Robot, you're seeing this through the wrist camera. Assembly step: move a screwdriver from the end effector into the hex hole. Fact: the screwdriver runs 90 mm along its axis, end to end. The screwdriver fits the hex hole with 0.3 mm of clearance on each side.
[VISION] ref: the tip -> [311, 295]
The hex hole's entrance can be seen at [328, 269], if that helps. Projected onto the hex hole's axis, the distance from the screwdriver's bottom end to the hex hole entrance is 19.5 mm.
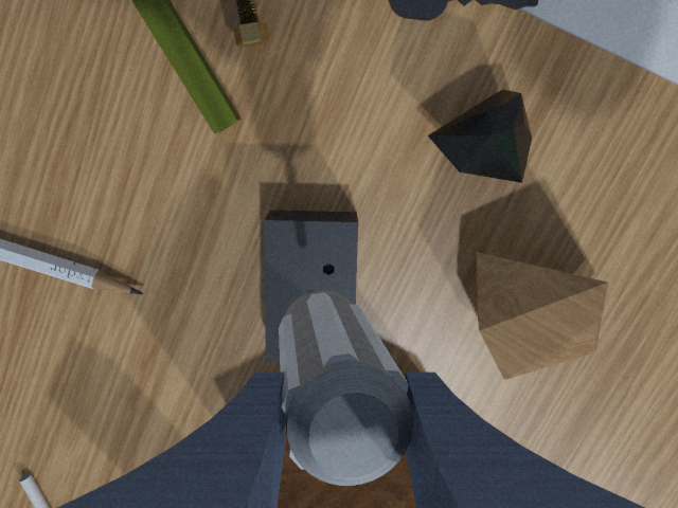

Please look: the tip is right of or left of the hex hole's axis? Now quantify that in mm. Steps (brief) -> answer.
Tip at [311, 295], hex hole at [328, 269]
Gap along the axis ≈ 19.5 mm
Pushed straight in, it lands at [314, 275]
Its miss has a component of 13.9 px left
Scale that way ≈ 3.04 px/mm
Offset = 13.9 / 3.04 = 4.6 mm
Answer: 4.6 mm left

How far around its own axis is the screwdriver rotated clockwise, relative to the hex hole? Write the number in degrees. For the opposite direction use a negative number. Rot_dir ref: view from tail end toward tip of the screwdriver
-1

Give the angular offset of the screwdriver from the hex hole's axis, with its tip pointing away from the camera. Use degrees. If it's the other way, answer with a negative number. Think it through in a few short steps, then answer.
If it were straight, the screwdriver would be seen about 20° from end-on
It's seen about 13° from end-on
Its tail end leans 20 - 13 = 7° towards the camera, so its tip points away from the camera
Answer: +7

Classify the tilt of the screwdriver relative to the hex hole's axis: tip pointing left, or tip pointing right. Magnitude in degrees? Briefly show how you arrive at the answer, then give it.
Tip at [311, 295]
50 mm back along its center line: [327, 348]
If it were straight, that would be at [301, 374]
The difference has a component of 23.8 px right
At about 4.76 px/mm, that's 23.8 / 4.76 = 5.0 mm
Its tail end leans asin(5.0 / 50) = 6° that way, so its tip points left
Answer: 6 degrees left

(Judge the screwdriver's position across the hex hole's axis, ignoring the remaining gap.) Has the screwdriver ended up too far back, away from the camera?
Yes
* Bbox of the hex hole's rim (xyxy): [323, 263, 334, 275]
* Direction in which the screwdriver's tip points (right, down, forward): [-0.11, -0.14, 0.98]
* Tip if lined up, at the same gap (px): [327, 288]
